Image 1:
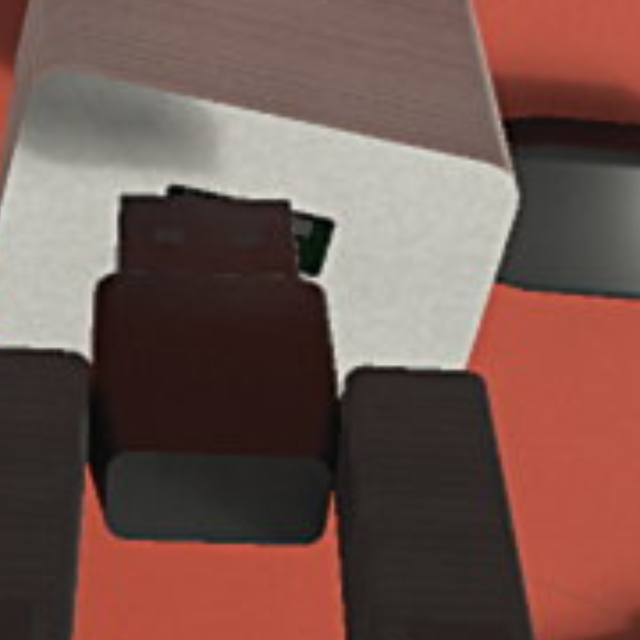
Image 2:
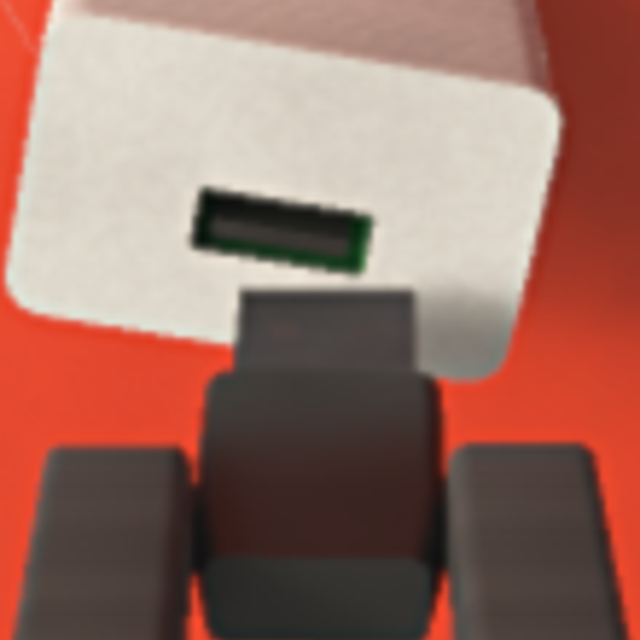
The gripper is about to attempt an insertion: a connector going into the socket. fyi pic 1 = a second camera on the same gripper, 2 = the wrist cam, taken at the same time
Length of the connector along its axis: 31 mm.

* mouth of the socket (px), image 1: [244, 230]
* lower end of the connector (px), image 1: [203, 223]
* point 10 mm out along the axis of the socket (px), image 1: [246, 307]
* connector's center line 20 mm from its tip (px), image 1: [212, 389]
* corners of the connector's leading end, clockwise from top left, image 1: [119, 191], [291, 198], [287, 255], [116, 248]
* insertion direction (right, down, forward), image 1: [0.01, -0.31, 0.95]
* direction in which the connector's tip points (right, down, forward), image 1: [-0.02, -0.31, 0.95]
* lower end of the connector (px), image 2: [327, 315]
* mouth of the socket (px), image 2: [281, 232]
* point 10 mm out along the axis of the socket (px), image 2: [280, 305]
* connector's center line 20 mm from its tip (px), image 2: [320, 488]
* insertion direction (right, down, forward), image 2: [0.01, -0.31, 0.95]
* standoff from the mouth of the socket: 5.3 mm
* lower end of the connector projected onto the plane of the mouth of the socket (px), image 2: [326, 276]
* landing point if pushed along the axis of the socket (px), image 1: [203, 185]
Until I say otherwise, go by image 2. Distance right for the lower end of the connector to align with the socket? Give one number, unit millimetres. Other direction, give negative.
-3.2
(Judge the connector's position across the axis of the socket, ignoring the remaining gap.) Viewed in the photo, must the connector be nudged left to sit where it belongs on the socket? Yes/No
Yes
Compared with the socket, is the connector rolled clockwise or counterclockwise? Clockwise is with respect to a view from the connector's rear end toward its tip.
counterclockwise
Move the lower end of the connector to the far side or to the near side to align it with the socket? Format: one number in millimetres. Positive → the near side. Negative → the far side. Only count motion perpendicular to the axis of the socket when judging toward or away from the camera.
3.5
